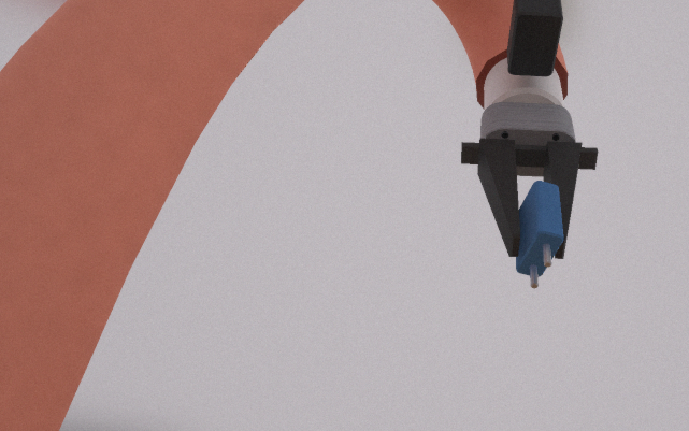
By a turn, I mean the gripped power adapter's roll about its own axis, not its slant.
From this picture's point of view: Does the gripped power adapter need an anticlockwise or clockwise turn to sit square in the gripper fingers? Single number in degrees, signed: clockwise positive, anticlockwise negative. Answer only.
-17

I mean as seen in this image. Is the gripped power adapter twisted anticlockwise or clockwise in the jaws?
clockwise

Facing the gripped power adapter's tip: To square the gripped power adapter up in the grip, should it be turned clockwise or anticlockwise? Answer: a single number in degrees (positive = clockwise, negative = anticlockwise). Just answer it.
-17

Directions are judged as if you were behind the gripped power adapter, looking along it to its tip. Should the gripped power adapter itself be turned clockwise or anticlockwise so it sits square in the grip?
clockwise
